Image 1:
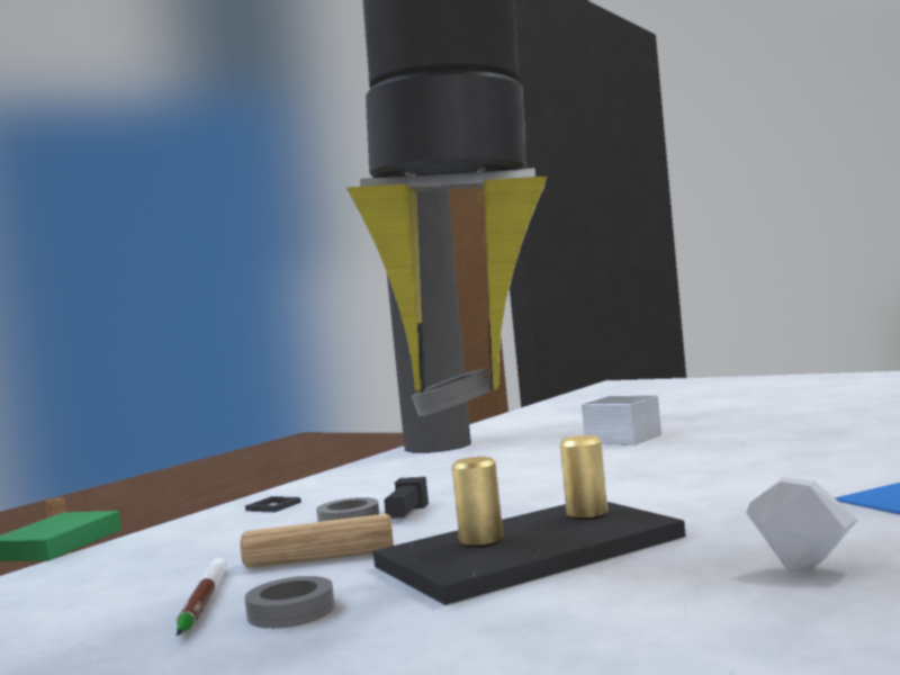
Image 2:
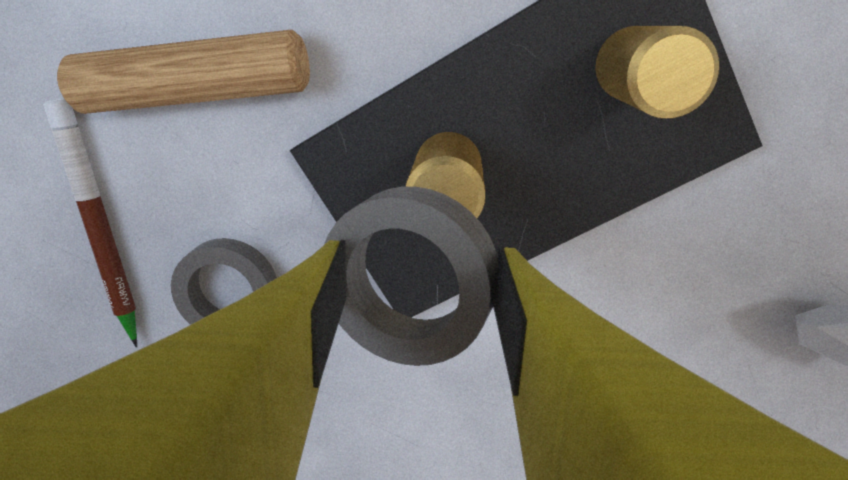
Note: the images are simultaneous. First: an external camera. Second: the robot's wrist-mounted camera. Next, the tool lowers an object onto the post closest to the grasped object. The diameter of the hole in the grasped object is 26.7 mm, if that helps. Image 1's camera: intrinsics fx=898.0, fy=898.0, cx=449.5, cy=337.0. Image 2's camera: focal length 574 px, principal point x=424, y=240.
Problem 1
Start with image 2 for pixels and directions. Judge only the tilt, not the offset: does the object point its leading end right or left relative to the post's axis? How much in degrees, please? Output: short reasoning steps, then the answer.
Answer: Leading end at x=416, y=268
10 mm back along its center line: x=401, y=285
If it were straight, that would be at x=413, y=286
The difference has a component of 11.5 px left
At about 4.51 px/mm, that's 11.5 / 4.51 = 2.5 mm
Its rear end leans asin(2.5 / 10) = 14° that way, so its leading end points right
Answer: 14 degrees right
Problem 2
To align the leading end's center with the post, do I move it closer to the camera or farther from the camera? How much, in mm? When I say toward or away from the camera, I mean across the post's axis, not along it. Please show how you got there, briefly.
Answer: Image 2: leading end at x=416, y=268, post at x=444, y=197
Image 1: leading end at x=456, y=401, post at x=473, y=460
Let g be the gap along the axis, d the offset away from image 2's camera, and s the offset to the right in image 2
s ≈ -4.2 mm
In image 2 it looks 17.4 mm out along the axis: 0.28 g + 0.96 d + 0.04 s = 17.4
In image 1 it looks 29.8 mm out along the axis: 0.98 g - 0.18 d - 0.03 s = 29.8
Solving: g = 31.9 mm, d = 9.0 mm
Answer: 9.0 mm closer
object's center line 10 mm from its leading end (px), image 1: x=449, y=383
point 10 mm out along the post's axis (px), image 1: x=471, y=440
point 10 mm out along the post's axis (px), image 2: x=443, y=208
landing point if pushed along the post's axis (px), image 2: x=425, y=224
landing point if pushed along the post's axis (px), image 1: x=462, y=464
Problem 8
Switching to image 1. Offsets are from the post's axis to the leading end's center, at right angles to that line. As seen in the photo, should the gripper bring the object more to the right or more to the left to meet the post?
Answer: It should bring it more to the right.
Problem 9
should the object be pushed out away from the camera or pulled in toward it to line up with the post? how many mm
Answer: pushed out away from the camera, 8.1 mm
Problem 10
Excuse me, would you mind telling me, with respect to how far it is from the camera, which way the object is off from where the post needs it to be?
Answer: Too near the camera
